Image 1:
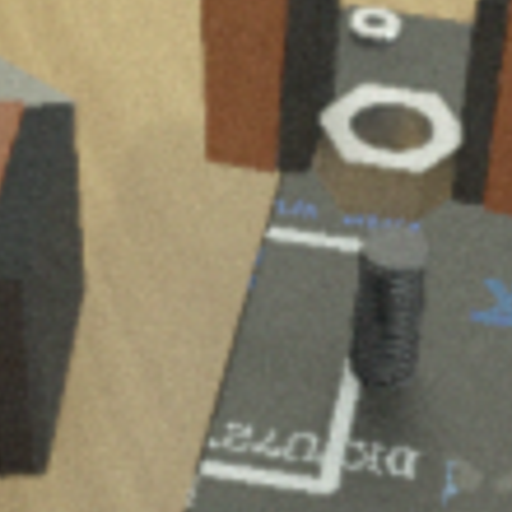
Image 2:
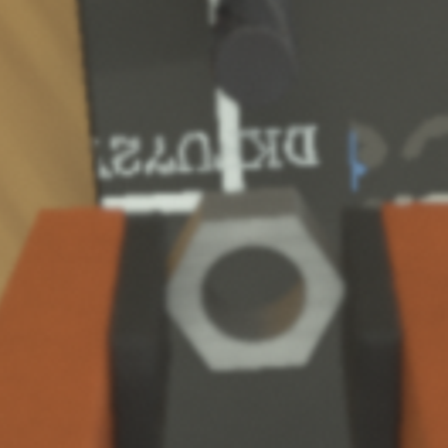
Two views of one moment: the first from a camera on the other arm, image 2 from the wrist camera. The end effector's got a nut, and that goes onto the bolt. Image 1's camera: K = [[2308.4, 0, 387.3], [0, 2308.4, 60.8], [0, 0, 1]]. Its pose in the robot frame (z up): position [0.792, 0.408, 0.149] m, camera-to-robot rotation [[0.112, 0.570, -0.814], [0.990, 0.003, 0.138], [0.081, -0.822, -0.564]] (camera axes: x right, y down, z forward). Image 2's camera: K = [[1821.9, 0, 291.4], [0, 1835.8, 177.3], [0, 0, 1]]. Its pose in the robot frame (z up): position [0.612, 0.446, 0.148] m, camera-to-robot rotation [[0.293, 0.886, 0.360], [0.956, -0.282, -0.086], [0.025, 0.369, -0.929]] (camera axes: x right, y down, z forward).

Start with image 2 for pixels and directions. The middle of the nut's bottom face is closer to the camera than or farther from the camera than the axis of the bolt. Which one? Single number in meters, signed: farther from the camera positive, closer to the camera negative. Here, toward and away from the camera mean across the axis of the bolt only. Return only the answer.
+0.008
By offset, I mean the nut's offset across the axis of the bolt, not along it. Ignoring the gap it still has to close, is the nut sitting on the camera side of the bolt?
No
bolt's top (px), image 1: [395, 246]
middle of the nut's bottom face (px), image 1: [386, 182]
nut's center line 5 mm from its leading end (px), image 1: [392, 127]
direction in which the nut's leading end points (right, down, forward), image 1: [-0.09, 0.83, 0.56]
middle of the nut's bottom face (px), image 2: [252, 259]
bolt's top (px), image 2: [254, 68]
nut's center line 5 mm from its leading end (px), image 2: [253, 293]
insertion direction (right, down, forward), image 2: [-0.03, -0.37, 0.93]
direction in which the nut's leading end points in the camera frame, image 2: [-0.03, -0.36, 0.93]
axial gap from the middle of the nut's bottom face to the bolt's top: 0.013 m
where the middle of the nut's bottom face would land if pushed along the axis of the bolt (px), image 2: [251, 183]
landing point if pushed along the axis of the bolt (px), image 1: [373, 310]
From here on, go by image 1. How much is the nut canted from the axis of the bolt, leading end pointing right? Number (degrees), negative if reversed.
0
